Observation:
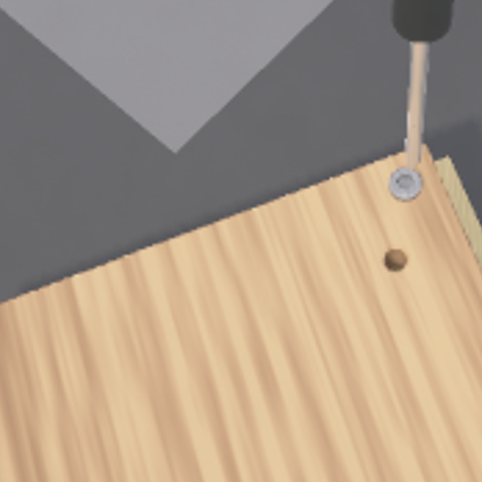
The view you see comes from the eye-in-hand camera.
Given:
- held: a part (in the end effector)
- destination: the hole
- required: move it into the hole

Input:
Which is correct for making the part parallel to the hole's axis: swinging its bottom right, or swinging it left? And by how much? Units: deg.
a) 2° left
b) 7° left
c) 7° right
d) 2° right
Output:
d

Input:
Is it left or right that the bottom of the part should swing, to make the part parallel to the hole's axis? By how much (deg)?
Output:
2° right

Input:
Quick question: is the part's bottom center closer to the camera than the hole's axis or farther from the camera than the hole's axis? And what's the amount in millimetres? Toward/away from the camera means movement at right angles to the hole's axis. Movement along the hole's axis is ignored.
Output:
2.8 mm farther

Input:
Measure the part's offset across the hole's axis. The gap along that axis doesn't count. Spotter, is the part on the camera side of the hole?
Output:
No

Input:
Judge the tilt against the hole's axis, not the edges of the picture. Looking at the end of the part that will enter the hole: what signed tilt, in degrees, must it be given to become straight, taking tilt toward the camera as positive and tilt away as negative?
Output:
-4°

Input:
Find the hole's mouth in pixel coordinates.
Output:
[395, 258]

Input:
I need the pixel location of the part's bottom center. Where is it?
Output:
[412, 170]

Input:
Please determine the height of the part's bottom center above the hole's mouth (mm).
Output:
21.1

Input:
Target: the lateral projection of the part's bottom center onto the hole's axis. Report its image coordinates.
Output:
[393, 191]

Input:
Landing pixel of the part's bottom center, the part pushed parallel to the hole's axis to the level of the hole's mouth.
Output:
[413, 238]
